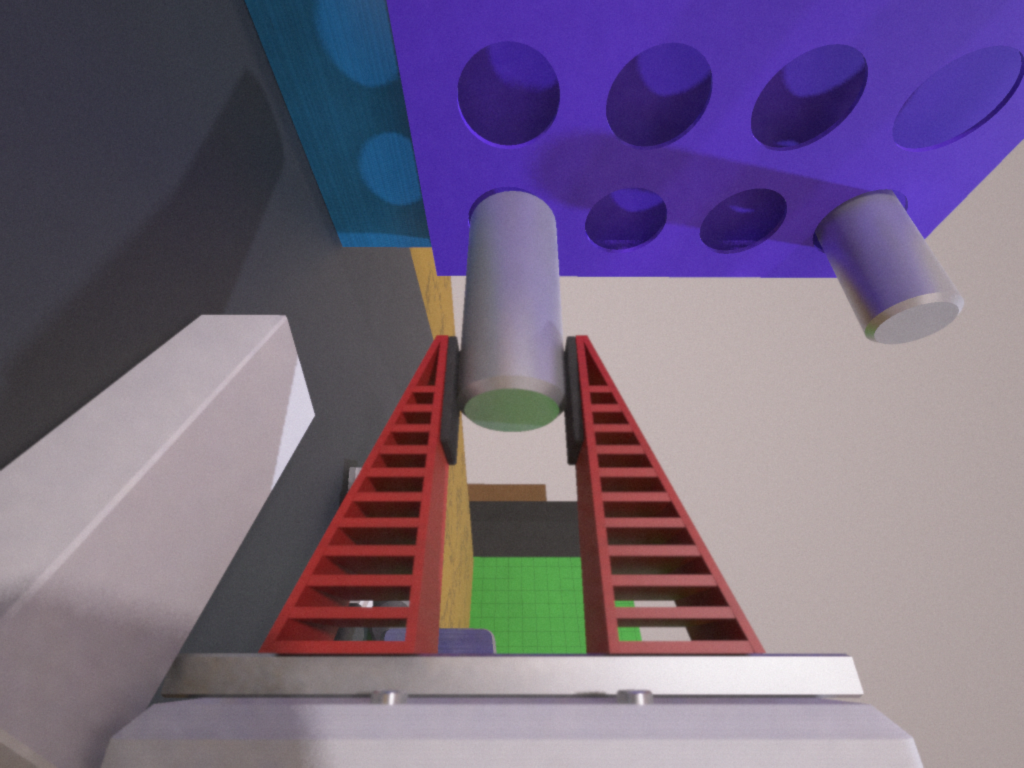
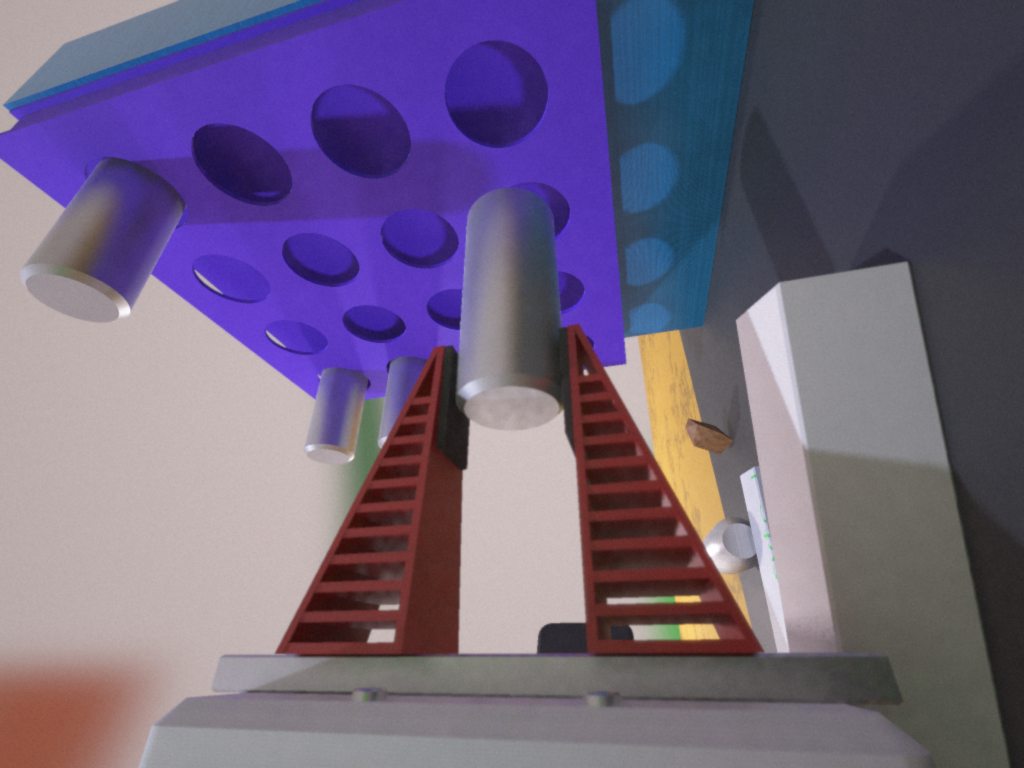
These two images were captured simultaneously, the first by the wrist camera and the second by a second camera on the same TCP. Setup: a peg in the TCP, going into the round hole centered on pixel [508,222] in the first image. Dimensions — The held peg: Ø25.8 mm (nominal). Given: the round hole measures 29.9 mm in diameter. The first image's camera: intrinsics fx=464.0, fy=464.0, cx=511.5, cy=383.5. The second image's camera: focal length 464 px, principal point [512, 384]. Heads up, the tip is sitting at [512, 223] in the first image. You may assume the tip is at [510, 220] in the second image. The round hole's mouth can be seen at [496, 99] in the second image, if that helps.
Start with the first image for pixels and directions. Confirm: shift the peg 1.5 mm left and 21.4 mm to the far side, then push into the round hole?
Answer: Yes. It's already straight, so go ahead.
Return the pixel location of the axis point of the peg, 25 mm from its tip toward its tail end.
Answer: [512, 285]
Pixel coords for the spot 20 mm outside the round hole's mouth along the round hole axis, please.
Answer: [508, 261]
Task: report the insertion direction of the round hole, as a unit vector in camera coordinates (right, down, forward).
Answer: [0.00, -0.86, 0.51]
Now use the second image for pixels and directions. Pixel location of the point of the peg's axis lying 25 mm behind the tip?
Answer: [510, 283]
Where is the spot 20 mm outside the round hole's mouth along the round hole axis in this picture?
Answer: [495, 140]
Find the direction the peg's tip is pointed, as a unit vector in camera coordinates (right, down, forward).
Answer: [-0.01, -0.86, 0.51]
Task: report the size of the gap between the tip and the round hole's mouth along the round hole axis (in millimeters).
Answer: 26.4 mm
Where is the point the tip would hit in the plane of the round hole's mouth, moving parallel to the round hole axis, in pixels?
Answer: [510, 165]
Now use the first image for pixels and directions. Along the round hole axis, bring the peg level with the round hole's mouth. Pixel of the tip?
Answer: [512, 169]
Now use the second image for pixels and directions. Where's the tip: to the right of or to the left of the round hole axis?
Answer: right
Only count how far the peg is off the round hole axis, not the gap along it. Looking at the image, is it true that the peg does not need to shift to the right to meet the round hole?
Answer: Yes
